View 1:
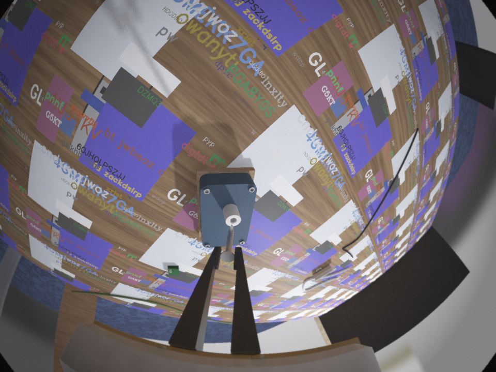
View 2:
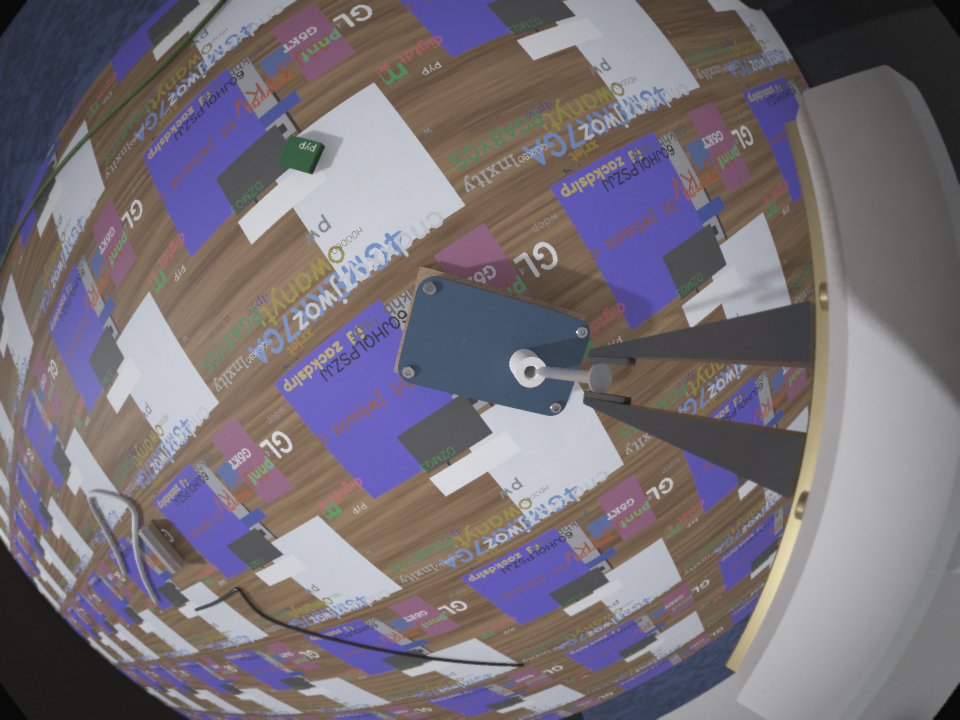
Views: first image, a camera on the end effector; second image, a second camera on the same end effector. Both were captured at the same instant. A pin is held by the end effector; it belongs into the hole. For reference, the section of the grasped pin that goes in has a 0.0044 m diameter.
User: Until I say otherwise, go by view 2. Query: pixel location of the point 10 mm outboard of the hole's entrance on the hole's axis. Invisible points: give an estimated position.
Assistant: [537, 379]
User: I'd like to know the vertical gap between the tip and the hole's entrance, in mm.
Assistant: 4.5
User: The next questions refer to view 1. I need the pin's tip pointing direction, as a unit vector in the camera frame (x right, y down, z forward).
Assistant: [0.00, -0.35, 0.94]
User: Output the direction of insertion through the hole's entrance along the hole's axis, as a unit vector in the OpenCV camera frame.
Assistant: [-0.25, -0.56, 0.79]
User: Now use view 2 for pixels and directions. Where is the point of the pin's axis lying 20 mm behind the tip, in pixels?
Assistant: [563, 373]
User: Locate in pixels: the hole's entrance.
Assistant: [531, 372]
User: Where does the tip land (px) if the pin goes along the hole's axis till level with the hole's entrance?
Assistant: [532, 367]
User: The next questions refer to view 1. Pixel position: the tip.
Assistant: [232, 224]
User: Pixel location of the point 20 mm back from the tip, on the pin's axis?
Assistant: [230, 238]
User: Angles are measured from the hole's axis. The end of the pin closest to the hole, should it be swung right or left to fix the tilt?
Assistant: It should be swung left.
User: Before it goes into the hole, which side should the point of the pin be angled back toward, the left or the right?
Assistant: It should be angled back toward the left.
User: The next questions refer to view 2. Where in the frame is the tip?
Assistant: [535, 370]
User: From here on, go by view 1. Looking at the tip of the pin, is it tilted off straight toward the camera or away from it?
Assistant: Away
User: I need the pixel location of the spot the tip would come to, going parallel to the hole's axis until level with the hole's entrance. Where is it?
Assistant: [231, 221]
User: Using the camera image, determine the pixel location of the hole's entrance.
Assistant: [233, 220]
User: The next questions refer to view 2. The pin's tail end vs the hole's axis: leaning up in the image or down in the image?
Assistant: up
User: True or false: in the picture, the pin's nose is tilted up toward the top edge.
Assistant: False
